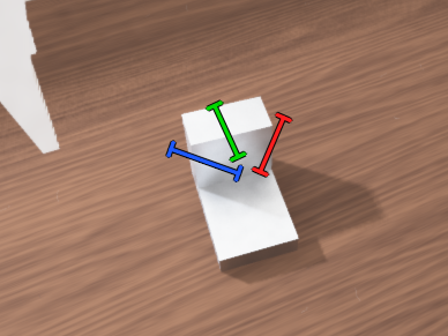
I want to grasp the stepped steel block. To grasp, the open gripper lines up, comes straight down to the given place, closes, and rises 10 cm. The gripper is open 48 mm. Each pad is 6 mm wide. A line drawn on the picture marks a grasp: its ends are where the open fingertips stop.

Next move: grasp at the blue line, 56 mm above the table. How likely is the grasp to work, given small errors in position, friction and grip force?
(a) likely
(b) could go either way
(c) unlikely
c
